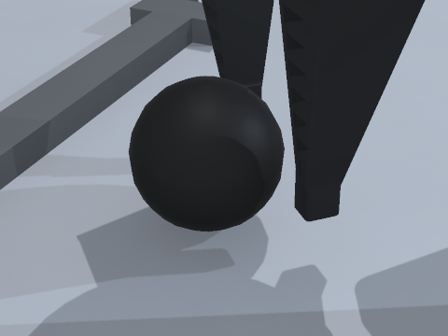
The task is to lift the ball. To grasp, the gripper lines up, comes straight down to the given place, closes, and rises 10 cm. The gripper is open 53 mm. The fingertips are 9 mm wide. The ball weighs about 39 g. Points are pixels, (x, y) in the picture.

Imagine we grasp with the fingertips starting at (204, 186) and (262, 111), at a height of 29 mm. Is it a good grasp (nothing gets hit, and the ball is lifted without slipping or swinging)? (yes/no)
yes
